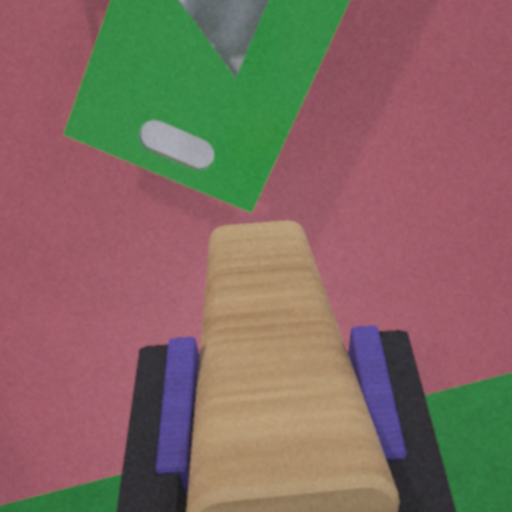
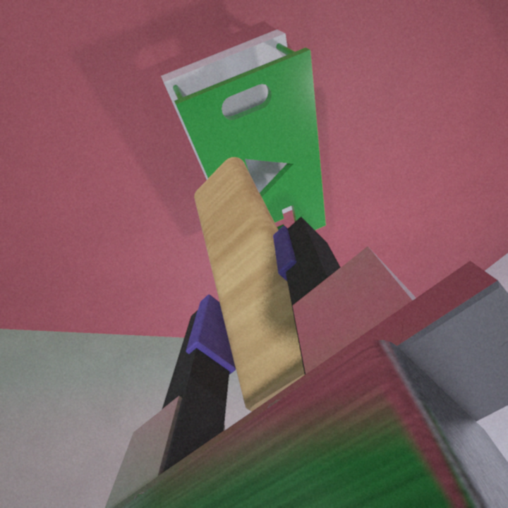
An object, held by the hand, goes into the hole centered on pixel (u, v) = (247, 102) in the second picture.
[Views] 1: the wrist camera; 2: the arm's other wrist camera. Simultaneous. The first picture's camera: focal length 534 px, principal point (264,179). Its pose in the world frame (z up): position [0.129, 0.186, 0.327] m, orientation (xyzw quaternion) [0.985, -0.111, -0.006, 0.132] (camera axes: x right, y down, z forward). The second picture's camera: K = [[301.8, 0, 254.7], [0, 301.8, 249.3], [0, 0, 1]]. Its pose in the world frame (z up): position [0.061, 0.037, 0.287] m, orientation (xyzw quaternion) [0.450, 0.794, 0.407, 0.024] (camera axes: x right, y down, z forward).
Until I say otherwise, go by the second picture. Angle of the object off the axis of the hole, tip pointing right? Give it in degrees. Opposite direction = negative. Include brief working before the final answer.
Tip at (218,181)
50 mm back along its center line: (240,242)
If it were straight, that would be at (247,240)
The difference has a component of 6.3 px left
At about 2.23 px/mm, that's 6.3 / 2.23 = 2.8 mm
Its tail end leans asin(2.8 / 50) = 3° that way, so its tip points right
Final answer: 3

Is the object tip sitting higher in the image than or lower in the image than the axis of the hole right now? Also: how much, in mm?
10.6 mm lower

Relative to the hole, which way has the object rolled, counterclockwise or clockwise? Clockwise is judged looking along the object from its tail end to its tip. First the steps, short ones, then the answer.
Across its tip, its midline runs from (199,200) to (239,160)
Matched to the hole, that would run from (191,191) to (246,170)
So it's rolled about 27° counterclockwise
Final answer: counterclockwise
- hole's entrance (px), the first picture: (176,146)
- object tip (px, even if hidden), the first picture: (257,238)
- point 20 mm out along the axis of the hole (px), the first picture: (170,155)
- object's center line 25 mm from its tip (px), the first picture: (261,268)
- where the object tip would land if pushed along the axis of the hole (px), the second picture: (191,124)
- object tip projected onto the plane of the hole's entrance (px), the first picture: (256,180)
